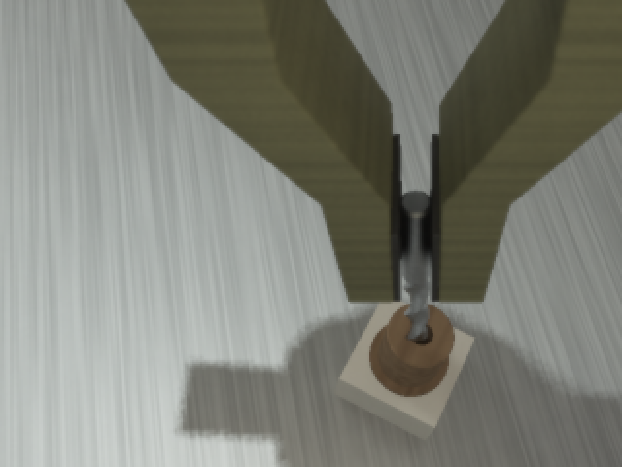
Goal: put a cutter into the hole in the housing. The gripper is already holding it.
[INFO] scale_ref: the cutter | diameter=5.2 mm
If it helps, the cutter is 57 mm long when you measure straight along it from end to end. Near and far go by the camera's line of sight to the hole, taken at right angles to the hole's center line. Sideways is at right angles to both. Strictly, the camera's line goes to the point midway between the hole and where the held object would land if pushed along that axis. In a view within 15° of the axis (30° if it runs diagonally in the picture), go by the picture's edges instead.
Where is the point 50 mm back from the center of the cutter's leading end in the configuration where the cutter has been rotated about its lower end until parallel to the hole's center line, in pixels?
(470, 229)
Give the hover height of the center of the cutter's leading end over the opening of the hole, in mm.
3.1 mm
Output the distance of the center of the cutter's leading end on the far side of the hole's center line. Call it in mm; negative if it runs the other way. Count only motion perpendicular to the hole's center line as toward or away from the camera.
-2.4
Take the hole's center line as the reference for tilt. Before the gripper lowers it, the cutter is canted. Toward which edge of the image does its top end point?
Left
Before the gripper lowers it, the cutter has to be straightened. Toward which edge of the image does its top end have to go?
Right
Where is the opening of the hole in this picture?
(421, 333)
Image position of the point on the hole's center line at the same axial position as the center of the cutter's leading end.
(423, 328)
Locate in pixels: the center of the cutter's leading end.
(416, 336)
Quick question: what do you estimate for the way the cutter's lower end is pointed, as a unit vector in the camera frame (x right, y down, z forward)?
[0.00, 0.49, 0.87]
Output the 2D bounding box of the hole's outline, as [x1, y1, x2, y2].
[409, 322, 433, 345]
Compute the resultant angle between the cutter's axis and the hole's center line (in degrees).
11°
